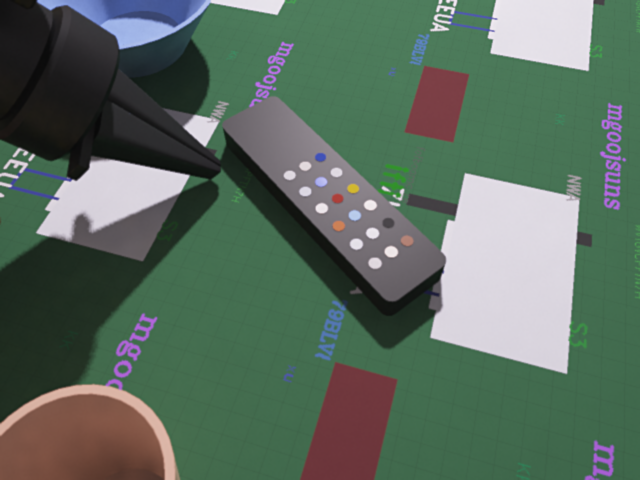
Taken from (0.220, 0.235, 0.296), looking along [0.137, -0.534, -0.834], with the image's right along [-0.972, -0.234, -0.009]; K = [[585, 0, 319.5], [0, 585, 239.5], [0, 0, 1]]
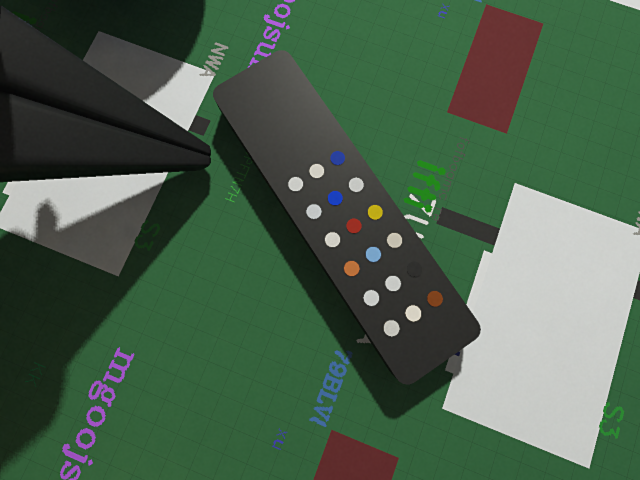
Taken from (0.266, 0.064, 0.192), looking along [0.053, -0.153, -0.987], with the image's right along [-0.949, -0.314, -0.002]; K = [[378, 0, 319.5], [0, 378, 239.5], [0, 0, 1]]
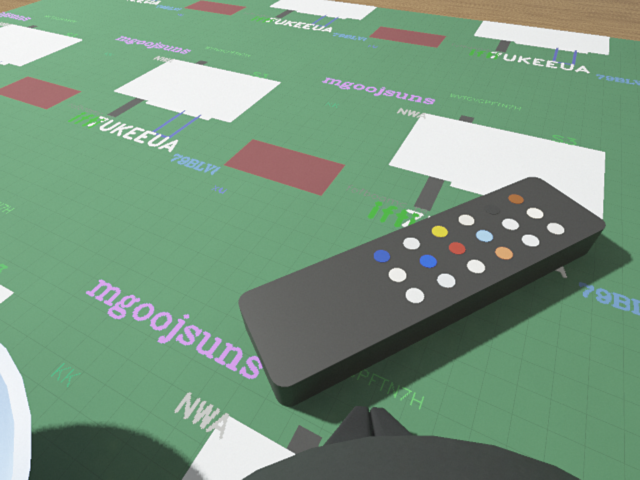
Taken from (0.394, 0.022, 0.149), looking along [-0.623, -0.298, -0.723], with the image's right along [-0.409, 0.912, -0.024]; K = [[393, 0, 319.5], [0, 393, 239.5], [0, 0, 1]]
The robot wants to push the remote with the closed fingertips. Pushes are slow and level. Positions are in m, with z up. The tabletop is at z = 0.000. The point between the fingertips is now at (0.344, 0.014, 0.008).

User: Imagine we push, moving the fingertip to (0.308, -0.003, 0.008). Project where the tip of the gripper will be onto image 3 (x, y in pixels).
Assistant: (359, 319)

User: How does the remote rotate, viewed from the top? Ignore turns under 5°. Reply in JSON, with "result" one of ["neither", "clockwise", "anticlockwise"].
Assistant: {"result": "clockwise"}
